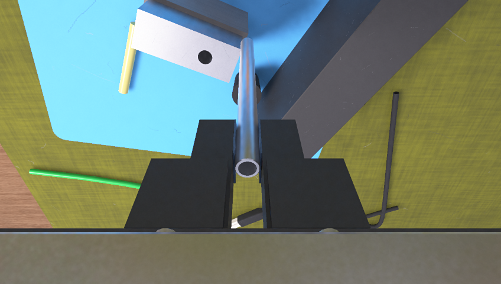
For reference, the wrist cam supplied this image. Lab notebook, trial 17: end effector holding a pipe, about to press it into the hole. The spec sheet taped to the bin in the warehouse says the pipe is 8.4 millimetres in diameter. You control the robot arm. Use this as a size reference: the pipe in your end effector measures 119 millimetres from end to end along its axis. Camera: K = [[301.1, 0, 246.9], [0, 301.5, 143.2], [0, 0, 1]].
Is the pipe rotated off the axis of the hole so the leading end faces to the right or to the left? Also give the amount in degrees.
0.0°

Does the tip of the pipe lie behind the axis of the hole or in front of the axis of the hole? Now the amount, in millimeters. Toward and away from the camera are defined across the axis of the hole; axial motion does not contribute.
15.1 mm in front

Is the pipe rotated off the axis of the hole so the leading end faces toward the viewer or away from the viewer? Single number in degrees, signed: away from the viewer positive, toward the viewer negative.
0.0

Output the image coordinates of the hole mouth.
(205, 57)

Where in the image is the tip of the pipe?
(247, 44)

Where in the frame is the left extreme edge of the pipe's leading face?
(240, 42)

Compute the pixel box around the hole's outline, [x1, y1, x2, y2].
[197, 50, 212, 64]

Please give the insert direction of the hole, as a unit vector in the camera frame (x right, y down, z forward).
[0.00, -0.60, 0.80]

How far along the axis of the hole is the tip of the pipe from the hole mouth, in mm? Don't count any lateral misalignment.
2.6 mm

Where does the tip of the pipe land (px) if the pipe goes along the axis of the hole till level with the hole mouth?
(247, 42)

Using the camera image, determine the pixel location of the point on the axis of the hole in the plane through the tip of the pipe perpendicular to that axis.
(204, 58)
